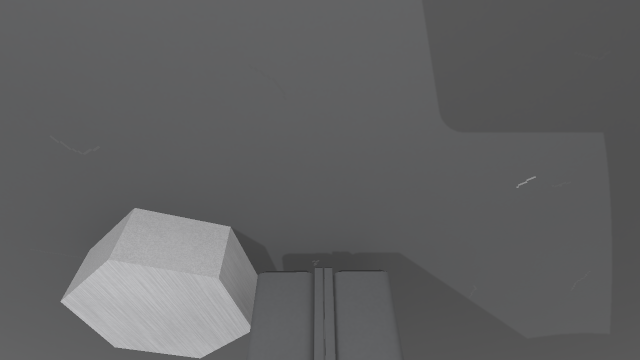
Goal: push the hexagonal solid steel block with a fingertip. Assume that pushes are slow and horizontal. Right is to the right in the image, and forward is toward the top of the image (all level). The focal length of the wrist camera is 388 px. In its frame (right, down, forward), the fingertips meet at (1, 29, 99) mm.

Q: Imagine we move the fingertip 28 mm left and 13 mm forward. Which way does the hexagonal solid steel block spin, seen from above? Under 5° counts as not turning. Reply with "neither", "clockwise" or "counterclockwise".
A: counterclockwise

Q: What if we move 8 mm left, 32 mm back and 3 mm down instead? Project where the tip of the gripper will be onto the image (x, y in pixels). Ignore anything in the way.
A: (297, 341)

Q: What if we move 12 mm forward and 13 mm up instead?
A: (325, 312)

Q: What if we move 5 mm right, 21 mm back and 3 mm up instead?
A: (340, 343)
